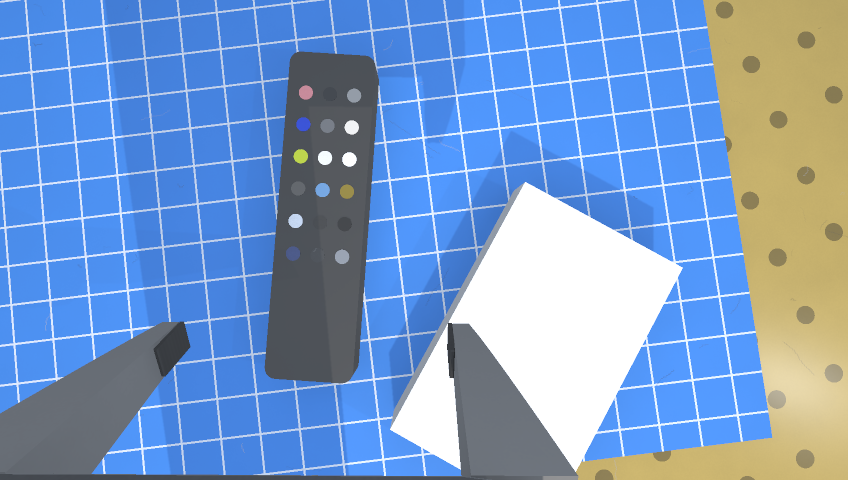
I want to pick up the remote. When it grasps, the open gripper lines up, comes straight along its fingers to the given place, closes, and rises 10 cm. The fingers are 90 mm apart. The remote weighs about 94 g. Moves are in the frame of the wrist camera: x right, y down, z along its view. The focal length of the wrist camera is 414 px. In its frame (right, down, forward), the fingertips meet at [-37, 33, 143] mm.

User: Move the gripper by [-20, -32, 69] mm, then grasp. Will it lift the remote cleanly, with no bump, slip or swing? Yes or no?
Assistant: Yes
